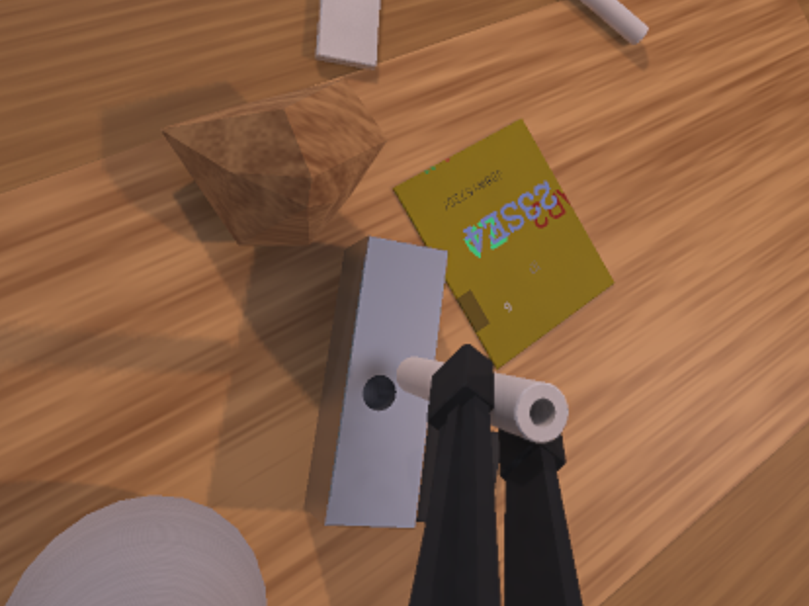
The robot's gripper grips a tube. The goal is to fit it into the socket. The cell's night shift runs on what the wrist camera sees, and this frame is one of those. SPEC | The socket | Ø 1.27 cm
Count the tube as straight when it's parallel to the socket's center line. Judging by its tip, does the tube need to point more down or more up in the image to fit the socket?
down
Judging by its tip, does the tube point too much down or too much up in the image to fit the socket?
up
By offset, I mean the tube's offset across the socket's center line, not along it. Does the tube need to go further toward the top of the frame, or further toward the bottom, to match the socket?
Further toward the bottom
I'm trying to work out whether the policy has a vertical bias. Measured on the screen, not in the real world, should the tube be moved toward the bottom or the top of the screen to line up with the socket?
Bottom
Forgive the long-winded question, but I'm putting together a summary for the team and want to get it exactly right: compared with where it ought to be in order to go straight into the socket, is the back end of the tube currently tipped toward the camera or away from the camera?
Toward
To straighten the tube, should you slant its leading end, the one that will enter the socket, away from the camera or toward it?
toward
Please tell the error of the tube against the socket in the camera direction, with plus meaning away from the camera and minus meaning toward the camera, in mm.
+4.9 mm
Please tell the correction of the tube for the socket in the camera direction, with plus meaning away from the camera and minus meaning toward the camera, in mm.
-4.9 mm
